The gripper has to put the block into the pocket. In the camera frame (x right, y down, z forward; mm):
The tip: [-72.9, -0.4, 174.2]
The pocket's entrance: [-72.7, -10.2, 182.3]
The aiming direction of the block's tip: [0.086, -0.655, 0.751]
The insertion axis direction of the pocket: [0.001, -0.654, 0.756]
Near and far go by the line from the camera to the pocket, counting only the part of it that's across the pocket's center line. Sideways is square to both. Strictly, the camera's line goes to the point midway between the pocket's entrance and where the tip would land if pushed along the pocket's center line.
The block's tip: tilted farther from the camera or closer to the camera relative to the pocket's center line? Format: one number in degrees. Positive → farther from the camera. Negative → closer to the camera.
-3
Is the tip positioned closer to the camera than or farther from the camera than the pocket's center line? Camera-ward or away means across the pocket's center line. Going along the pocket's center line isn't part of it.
farther
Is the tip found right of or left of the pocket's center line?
right
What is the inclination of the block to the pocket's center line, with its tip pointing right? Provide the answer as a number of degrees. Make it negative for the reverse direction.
+4
